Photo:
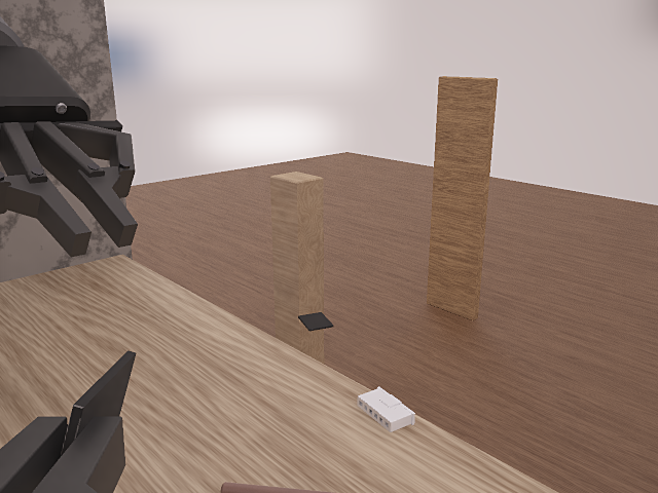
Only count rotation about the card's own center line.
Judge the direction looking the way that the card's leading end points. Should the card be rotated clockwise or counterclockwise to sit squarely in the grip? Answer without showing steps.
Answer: counterclockwise
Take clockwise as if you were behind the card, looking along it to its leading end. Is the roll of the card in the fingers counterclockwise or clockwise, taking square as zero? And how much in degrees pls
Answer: clockwise, 17 degrees
